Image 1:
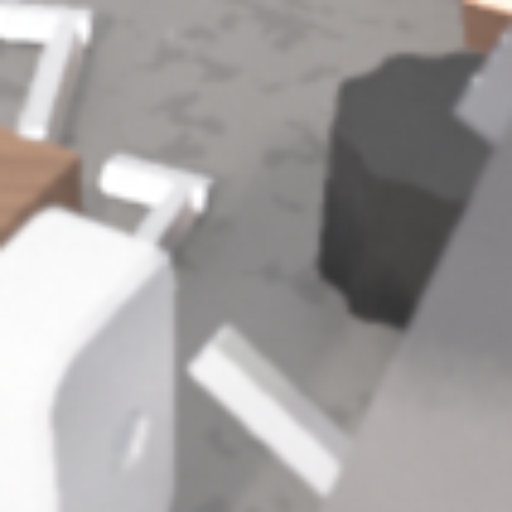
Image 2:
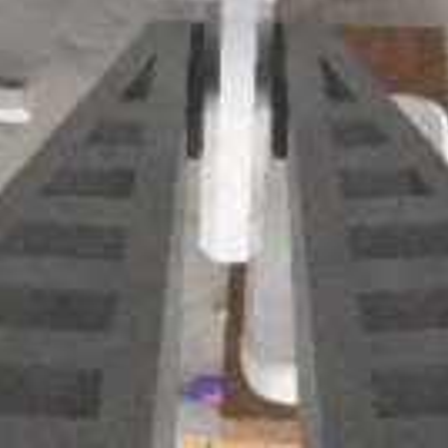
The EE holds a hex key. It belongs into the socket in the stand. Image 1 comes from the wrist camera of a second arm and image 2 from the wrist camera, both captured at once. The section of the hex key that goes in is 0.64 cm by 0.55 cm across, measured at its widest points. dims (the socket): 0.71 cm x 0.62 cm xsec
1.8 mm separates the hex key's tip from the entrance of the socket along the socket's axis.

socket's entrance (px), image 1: (127, 443)
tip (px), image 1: (205, 347)
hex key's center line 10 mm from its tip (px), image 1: (284, 420)
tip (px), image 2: (230, 248)
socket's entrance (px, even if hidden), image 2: (338, 227)
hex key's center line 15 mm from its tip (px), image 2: (234, 130)
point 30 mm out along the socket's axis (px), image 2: (364, 88)
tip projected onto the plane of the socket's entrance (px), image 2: (230, 254)
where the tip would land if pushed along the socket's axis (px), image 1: (189, 341)

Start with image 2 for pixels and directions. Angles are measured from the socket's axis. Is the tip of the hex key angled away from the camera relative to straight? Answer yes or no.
no

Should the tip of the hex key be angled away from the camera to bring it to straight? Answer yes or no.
yes

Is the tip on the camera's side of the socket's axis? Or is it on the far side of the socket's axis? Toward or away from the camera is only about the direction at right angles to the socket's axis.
camera's side

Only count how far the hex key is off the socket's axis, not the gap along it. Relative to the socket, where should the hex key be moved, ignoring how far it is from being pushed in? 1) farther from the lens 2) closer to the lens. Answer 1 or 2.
1

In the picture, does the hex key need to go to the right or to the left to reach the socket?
It needs to go to the right.

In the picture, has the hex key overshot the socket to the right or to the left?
It has overshot to the left.

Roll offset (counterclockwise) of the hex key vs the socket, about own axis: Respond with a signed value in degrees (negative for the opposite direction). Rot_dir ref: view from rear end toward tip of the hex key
3
